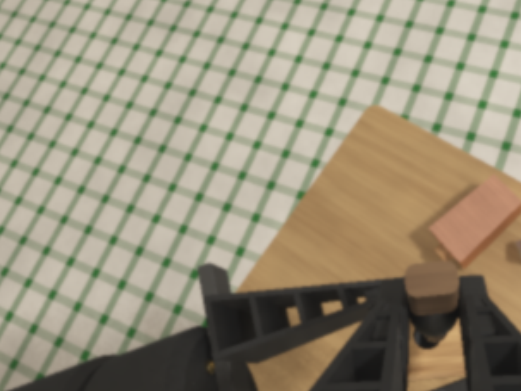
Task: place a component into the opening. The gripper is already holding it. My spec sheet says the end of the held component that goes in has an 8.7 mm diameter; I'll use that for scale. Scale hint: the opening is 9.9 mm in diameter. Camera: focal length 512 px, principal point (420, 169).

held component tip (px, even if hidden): (435, 328)
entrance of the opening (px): (427, 334)
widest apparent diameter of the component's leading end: 26 px
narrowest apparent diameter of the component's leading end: 25 px
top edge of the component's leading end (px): (435, 316)
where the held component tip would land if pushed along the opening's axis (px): (435, 332)
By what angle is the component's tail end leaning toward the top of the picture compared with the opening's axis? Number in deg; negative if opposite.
7
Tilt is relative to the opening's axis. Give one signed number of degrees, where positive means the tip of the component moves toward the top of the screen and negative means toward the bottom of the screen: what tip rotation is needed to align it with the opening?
7
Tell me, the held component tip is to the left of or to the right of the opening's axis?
right
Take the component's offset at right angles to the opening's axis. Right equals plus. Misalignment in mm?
2.8 mm
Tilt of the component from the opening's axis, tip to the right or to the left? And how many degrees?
0°
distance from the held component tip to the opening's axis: 2.9 mm
